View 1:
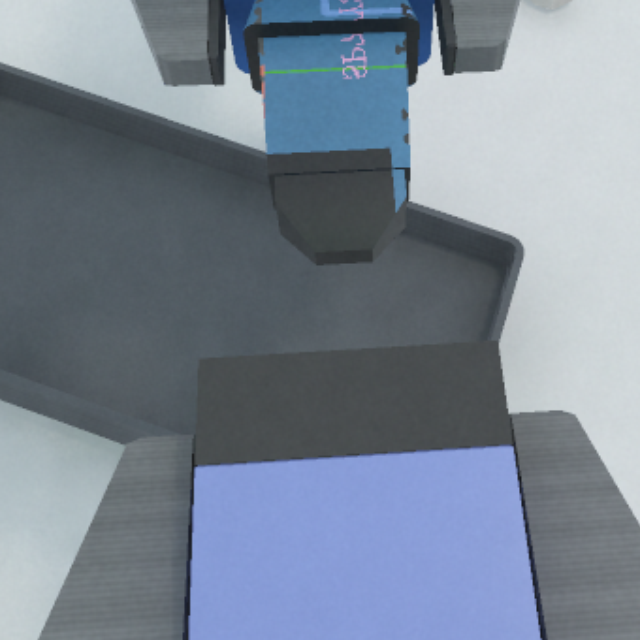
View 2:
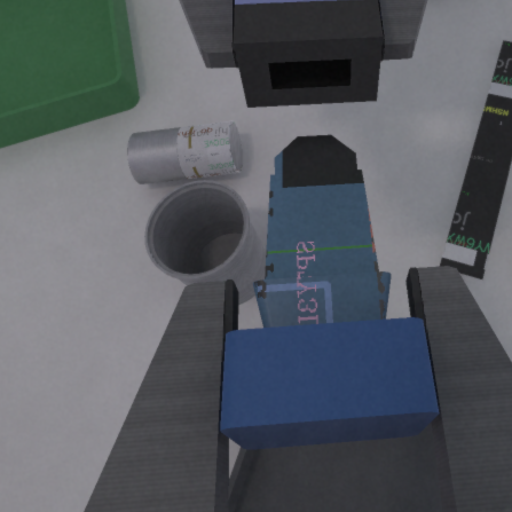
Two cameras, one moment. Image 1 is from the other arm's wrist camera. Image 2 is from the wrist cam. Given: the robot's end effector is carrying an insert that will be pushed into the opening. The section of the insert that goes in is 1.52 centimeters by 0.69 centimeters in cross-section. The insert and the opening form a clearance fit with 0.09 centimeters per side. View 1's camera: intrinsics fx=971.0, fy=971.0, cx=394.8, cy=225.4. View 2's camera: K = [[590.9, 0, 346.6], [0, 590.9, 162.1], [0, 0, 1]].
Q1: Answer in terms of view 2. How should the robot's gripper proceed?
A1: It's lined up and straight, so slide it straight in.
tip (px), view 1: (344, 257)
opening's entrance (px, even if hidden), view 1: (351, 390)
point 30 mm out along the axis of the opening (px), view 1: (339, 162)
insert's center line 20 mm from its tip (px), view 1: (336, 120)
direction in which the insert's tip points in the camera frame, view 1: [0.07, 0.85, -0.52]
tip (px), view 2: (314, 139)
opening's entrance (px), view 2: (310, 74)
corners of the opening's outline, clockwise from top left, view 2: (268, 62), (351, 58), (350, 85), (272, 89)
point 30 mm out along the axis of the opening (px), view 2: (318, 201)
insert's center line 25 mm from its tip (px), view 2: (321, 259)
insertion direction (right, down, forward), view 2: [-0.08, -0.86, 0.51]
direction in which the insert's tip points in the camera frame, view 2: [-0.08, -0.86, 0.51]
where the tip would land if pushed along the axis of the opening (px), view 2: (310, 74)
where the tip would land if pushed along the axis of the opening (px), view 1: (351, 390)
